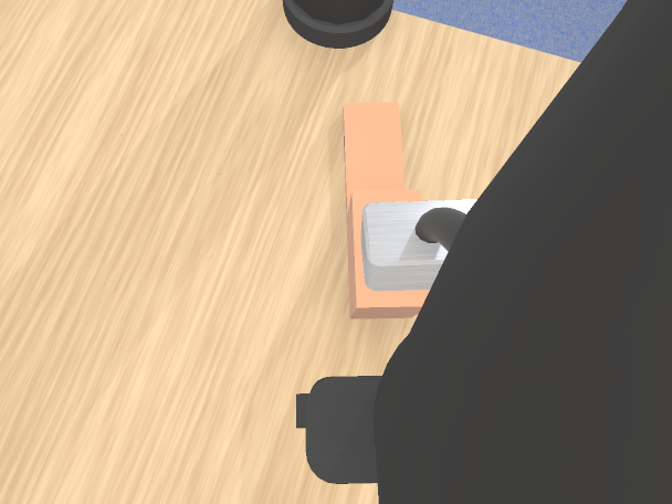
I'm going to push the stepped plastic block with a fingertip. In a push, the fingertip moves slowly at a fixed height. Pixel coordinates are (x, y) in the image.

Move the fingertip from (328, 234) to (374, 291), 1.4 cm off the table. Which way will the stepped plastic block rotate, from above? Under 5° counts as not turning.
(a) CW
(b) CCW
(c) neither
b
